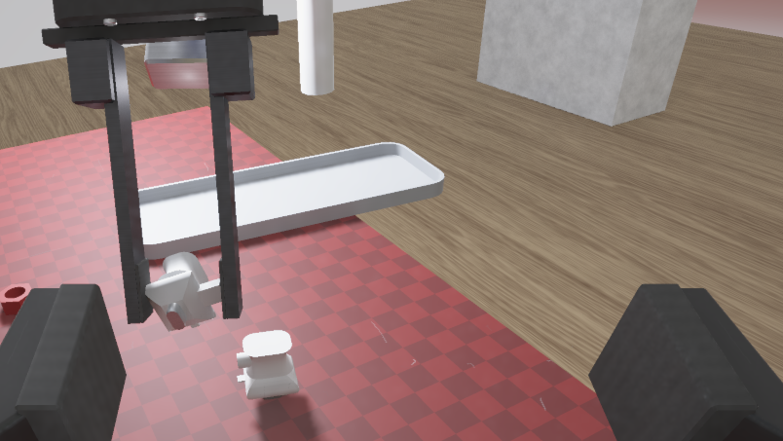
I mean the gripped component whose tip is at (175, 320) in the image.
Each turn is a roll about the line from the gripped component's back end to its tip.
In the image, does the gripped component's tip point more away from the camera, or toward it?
Toward
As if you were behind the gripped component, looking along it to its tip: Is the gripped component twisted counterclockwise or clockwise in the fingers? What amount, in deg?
Clockwise, 17.5°
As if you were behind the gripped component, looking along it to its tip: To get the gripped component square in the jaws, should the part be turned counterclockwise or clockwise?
Counterclockwise
